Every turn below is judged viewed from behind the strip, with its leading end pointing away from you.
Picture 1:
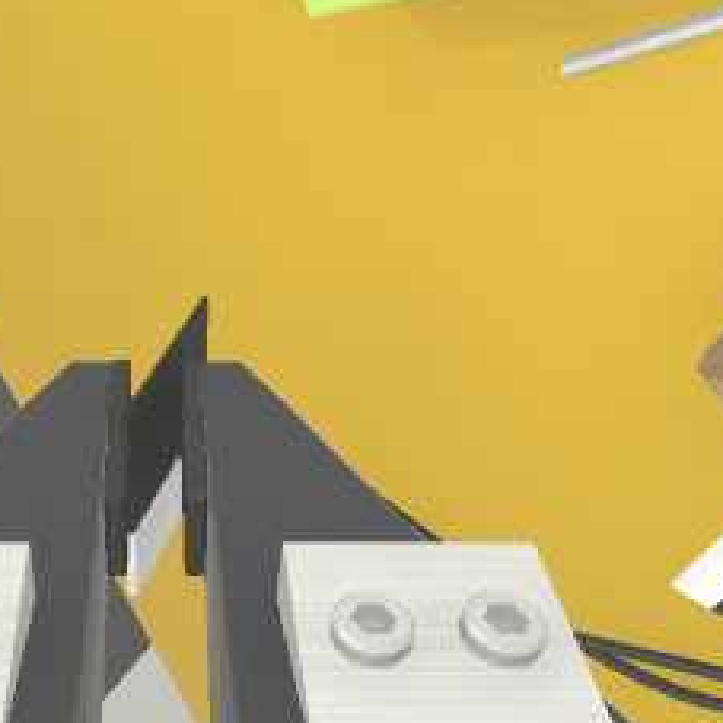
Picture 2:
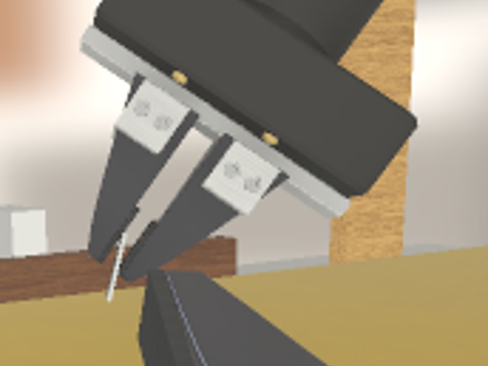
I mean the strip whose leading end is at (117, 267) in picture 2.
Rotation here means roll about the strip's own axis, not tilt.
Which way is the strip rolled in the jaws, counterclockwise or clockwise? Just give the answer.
Clockwise
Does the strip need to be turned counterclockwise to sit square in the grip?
Yes
